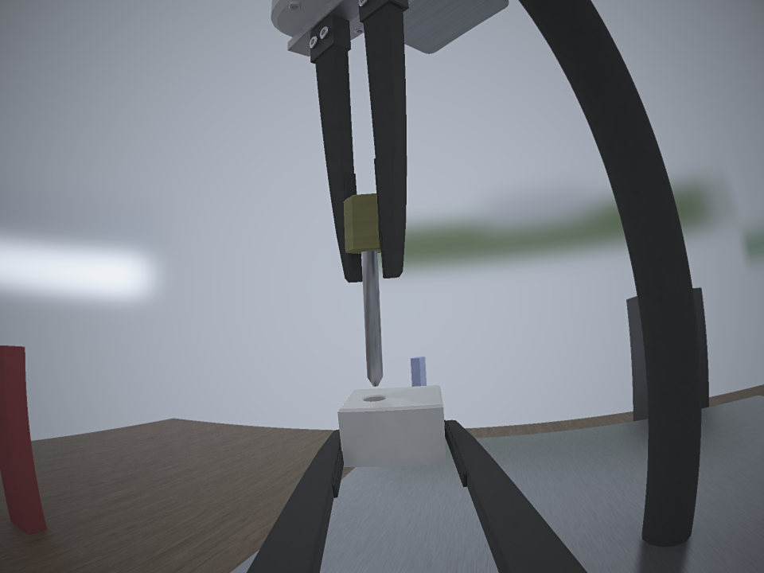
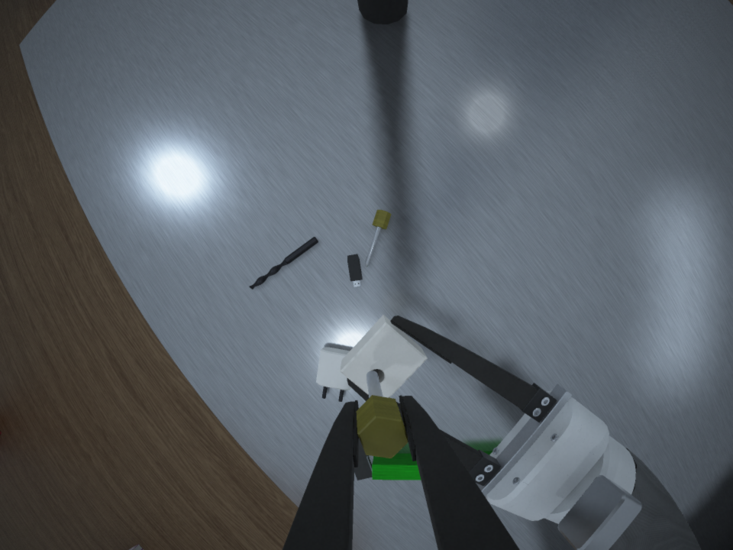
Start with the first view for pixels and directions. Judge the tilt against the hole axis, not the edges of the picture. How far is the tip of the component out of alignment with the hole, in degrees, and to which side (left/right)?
1.8 degrees, left
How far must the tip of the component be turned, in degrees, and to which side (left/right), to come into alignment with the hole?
1.8 degrees, right
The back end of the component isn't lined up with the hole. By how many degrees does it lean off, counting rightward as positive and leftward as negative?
+1.8°
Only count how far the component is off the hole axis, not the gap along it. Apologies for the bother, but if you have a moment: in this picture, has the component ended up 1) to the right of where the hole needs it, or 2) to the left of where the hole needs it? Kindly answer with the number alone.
1
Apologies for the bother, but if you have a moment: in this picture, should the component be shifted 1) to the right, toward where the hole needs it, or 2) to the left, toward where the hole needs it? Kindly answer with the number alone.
2
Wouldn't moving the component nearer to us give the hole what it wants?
Yes
